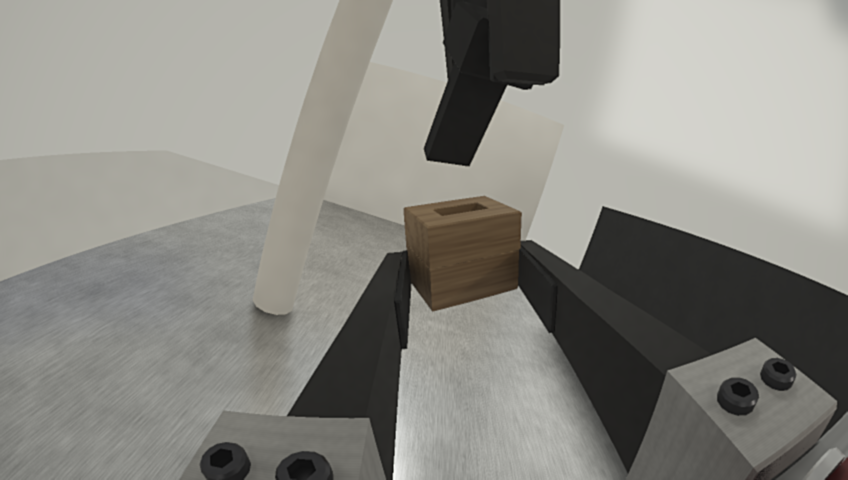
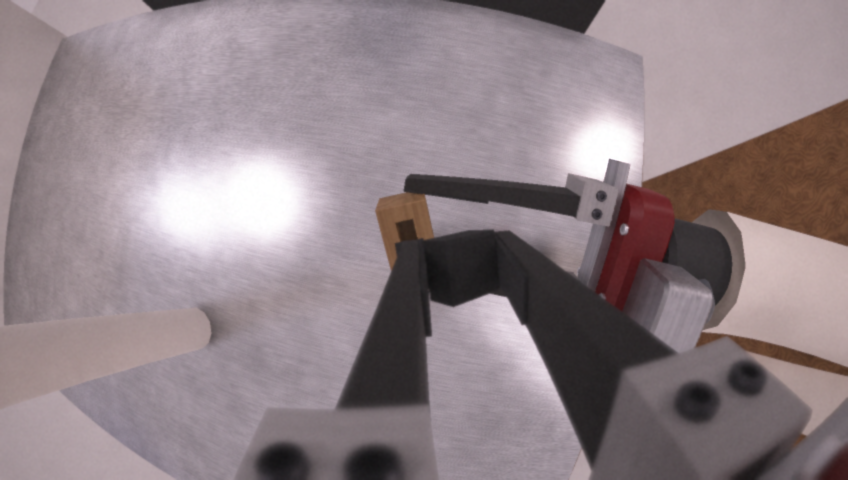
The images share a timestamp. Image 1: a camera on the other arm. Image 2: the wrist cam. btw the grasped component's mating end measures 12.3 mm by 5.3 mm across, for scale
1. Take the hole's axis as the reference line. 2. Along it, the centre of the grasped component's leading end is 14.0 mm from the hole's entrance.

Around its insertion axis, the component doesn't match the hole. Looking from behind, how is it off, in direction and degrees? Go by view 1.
Clockwise by 7°

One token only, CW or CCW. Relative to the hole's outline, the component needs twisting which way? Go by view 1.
CCW

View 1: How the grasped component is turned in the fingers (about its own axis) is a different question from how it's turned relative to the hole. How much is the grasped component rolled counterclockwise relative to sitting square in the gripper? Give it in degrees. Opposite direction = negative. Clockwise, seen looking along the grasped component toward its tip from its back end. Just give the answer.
3

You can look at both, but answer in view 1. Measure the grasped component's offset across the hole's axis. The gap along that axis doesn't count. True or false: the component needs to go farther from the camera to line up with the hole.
False

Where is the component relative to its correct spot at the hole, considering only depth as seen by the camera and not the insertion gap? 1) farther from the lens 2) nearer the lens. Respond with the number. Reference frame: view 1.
1

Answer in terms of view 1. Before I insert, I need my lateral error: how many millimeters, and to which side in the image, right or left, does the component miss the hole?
3 mm, left

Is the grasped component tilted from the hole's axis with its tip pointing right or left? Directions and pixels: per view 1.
left

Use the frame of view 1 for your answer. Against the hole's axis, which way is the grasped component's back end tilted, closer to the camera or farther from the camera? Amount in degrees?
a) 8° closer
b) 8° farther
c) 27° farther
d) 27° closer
d

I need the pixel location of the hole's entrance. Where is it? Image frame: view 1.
[460, 208]

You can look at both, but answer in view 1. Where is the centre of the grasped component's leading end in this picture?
[446, 158]

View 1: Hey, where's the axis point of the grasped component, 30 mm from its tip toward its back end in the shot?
[487, 58]

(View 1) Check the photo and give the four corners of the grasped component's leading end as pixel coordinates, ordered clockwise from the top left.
[423, 149], [464, 155], [469, 167], [426, 161]

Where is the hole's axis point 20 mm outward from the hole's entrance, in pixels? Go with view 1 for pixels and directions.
[458, 136]

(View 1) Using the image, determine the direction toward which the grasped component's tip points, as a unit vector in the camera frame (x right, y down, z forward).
[-0.28, 0.63, 0.72]

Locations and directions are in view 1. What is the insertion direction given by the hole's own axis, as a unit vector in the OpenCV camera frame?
[0.05, 0.93, 0.36]

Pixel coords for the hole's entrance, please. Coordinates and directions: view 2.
[408, 237]

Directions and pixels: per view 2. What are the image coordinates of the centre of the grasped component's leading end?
[403, 258]

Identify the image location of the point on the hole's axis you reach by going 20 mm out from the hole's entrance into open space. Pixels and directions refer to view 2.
[408, 256]

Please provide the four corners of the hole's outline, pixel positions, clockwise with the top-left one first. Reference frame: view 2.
[395, 223], [413, 219], [420, 252], [403, 255]

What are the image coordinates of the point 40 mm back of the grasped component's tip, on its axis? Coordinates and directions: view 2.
[476, 267]

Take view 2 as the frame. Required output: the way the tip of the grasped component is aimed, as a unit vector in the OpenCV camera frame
[-0.53, -0.01, 0.85]

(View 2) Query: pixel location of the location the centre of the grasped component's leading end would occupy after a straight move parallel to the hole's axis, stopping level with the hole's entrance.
[403, 245]

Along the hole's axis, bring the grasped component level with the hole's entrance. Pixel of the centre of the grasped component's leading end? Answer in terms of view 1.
[448, 207]

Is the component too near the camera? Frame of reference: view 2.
No

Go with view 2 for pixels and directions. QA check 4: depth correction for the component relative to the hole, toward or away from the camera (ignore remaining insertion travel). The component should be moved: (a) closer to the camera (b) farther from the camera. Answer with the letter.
a

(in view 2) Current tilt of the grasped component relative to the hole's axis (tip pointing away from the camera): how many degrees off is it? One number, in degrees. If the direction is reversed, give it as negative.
17

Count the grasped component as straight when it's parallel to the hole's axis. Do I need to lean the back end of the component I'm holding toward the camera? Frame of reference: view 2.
No.
